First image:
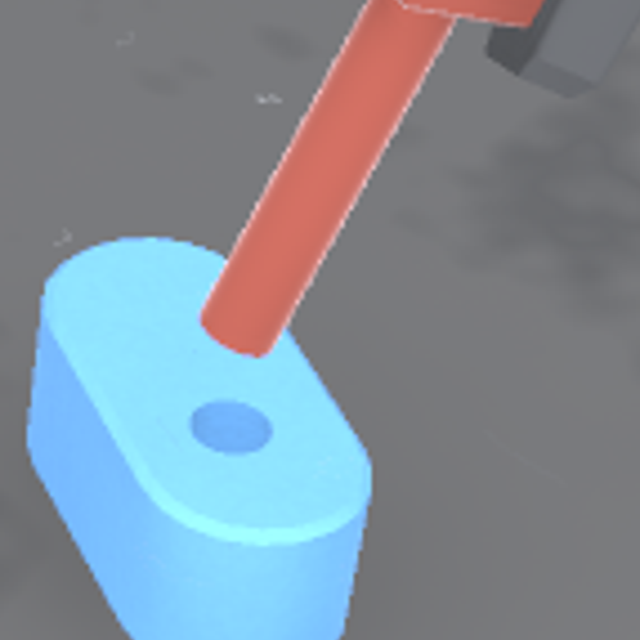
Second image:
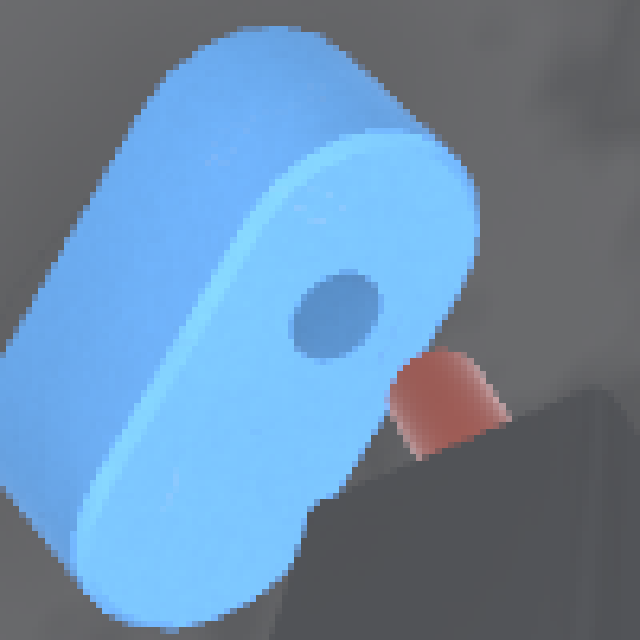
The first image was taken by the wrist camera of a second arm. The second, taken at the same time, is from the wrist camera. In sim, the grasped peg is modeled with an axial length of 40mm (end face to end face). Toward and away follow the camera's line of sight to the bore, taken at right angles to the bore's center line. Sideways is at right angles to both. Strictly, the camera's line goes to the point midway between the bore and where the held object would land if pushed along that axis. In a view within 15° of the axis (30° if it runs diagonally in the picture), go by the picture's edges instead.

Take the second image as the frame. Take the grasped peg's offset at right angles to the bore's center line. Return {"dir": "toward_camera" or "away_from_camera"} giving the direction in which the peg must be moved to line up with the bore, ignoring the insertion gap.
{"dir": "toward_camera"}
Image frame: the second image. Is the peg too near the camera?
No
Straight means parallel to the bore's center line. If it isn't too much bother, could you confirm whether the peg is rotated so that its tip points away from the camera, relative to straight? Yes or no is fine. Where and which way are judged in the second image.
Yes
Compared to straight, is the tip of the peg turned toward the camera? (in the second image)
No
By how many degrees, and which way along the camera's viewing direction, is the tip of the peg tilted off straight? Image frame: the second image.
18.5° away from the camera
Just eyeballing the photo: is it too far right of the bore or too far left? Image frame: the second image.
It's too far right.
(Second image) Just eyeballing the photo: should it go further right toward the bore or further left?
It should go further left.
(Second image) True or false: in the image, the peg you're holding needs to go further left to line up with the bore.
True
